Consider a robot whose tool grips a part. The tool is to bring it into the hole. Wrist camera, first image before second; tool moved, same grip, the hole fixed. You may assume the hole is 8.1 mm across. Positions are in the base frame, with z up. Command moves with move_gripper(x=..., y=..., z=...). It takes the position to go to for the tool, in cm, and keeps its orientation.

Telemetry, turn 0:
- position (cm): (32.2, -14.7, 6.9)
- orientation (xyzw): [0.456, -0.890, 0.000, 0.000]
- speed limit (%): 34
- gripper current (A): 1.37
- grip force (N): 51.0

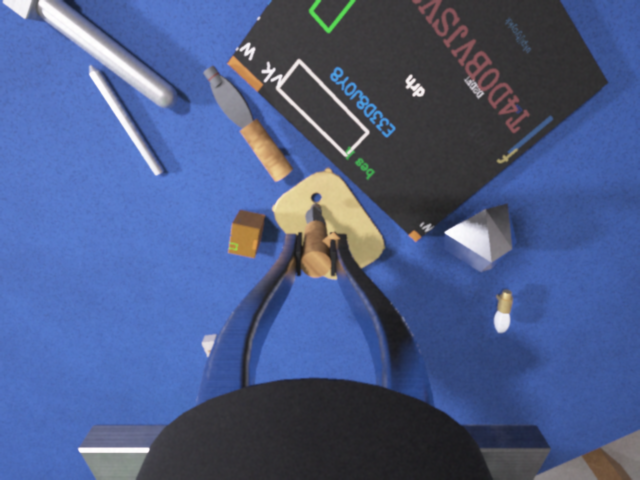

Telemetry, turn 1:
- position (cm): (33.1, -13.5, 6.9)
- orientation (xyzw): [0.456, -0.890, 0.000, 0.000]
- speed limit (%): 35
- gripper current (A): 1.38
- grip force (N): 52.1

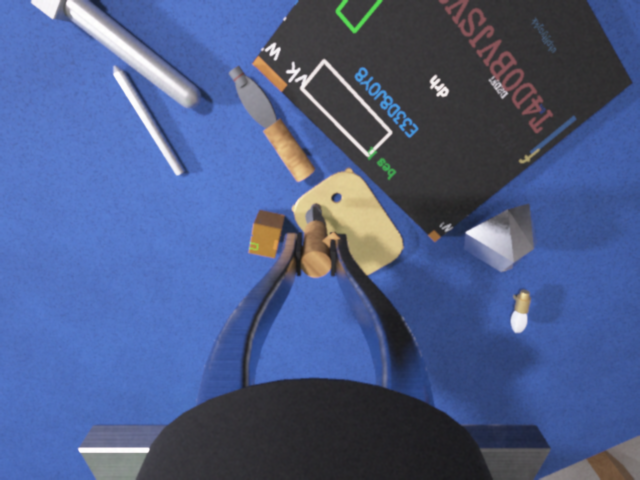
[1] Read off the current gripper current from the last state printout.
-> 1.38 A
